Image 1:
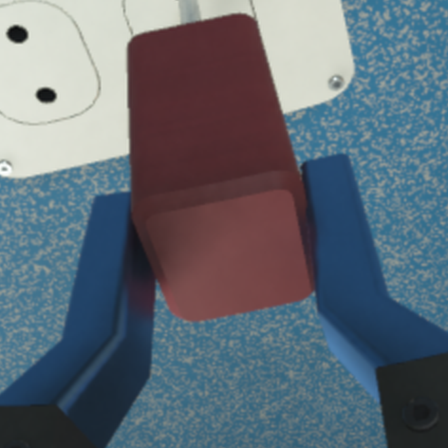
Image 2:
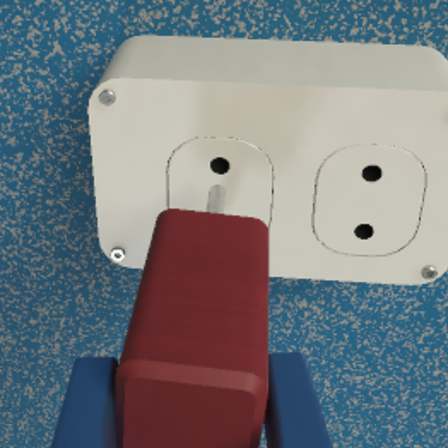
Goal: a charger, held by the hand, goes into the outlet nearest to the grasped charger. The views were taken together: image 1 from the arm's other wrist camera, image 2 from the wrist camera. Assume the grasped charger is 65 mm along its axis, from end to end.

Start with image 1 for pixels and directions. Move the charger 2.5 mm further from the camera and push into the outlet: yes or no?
No. Roll the charger 4° anticlockwise, as seen from its back end. Then make that move, and guide it straight in.

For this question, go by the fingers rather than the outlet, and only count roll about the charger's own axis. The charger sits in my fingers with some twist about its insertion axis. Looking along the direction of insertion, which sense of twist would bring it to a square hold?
Counterclockwise

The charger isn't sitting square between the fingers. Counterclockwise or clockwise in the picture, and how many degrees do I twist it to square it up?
Counterclockwise, 4°

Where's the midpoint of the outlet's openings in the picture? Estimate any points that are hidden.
[193, 23]

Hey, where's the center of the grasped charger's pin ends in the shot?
[196, 34]

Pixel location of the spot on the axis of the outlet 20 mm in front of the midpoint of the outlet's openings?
[201, 75]

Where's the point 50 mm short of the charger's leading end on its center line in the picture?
[222, 194]

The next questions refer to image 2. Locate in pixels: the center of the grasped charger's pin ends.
[214, 220]

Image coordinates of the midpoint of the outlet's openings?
[219, 195]

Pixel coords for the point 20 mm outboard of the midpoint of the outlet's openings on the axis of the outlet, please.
[213, 240]

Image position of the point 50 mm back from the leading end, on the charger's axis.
[195, 371]

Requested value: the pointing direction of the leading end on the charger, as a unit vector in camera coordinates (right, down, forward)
[0.08, -0.44, 0.89]

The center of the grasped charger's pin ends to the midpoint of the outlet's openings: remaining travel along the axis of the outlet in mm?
8.3 mm

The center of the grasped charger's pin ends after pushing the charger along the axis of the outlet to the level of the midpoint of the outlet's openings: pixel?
[217, 202]

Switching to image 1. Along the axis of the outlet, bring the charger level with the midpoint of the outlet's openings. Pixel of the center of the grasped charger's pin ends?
[193, 14]
